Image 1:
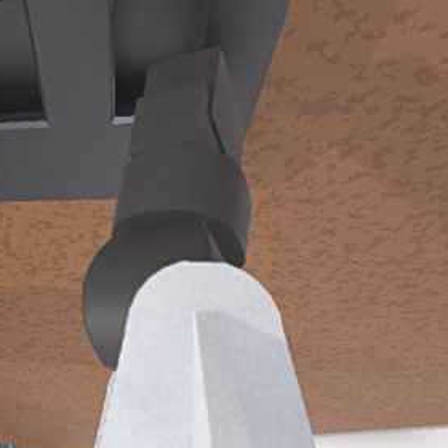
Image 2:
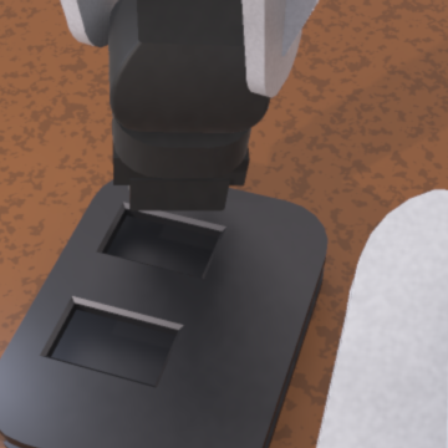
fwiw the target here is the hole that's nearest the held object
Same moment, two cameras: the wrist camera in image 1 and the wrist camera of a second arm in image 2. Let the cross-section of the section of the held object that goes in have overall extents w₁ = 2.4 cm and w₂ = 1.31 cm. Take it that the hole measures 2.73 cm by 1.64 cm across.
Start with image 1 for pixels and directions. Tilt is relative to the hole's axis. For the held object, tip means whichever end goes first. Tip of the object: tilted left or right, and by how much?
Right by 7°
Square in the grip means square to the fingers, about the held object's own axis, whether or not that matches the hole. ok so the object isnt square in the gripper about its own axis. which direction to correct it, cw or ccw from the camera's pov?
cw
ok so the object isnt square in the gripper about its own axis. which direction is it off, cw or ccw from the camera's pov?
ccw
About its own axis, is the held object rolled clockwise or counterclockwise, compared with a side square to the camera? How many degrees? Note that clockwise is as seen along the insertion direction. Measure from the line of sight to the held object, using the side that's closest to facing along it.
counterclockwise, 20°
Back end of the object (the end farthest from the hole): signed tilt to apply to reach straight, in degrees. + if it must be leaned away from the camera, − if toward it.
-9°
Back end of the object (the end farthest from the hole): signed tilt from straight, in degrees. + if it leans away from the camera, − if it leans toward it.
9°
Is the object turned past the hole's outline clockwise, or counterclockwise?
counterclockwise
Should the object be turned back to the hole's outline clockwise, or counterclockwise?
clockwise
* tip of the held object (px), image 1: (200, 99)
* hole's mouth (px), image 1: (154, 63)
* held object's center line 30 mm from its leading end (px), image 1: (180, 242)
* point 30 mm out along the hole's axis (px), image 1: (150, 186)
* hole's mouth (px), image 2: (162, 239)
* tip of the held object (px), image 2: (176, 190)
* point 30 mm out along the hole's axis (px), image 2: (152, 152)
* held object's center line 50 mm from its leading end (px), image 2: (189, 44)
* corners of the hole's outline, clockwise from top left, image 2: (125, 205), (221, 228), (201, 275), (101, 250)
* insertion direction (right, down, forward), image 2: [0.00, 0.57, 0.82]
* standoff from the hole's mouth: 9.0 mm
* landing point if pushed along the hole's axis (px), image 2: (178, 214)
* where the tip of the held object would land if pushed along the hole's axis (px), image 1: (200, 65)
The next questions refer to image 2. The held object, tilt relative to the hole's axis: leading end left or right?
left
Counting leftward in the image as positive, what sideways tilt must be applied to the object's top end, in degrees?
6°
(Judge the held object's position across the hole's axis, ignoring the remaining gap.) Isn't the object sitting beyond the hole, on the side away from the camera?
Yes
